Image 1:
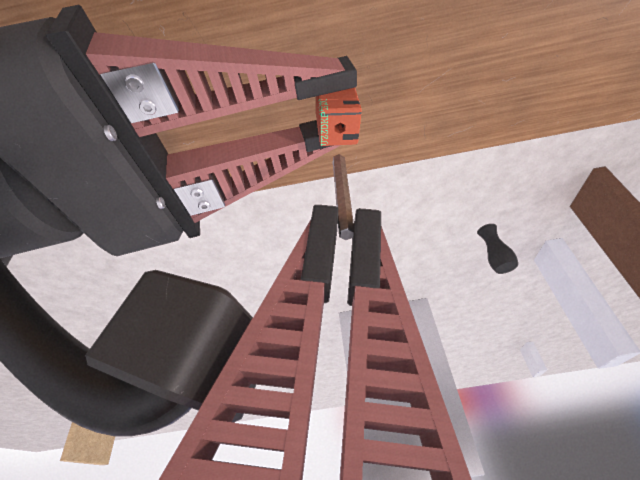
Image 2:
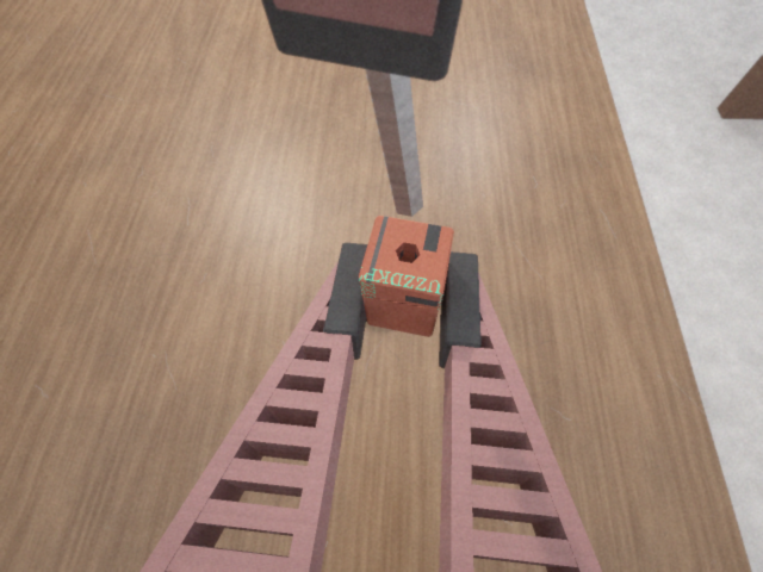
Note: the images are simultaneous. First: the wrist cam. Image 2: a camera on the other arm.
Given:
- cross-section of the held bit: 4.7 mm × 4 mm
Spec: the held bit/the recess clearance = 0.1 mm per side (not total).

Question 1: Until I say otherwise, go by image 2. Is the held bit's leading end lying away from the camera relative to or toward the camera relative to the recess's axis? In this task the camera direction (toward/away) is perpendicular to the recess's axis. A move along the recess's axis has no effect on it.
toward
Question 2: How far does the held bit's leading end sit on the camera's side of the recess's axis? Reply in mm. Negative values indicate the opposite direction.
2.8
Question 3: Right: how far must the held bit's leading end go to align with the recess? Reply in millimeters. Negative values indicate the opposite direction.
0.2
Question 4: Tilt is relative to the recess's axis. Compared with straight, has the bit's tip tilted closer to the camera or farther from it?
Farther from the camera.
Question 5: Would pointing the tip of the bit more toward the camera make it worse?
No
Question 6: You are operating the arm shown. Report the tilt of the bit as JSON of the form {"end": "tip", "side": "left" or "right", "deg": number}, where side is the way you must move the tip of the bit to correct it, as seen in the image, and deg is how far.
{"end": "tip", "side": "left", "deg": 7}
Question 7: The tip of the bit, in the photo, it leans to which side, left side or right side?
right
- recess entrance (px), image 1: (340, 128)
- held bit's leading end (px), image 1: (338, 159)
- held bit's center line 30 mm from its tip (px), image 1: (344, 215)
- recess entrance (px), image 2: (407, 252)
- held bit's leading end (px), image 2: (408, 205)
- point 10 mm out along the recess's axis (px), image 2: (409, 222)
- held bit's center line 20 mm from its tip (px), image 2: (390, 91)
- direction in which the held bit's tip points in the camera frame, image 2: [0.14, 0.39, 0.91]
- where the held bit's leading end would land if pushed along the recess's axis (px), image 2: (405, 265)
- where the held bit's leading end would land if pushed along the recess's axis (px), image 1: (332, 128)
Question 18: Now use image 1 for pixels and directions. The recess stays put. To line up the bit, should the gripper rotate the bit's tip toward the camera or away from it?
Rotate the tip 7° toward the camera.
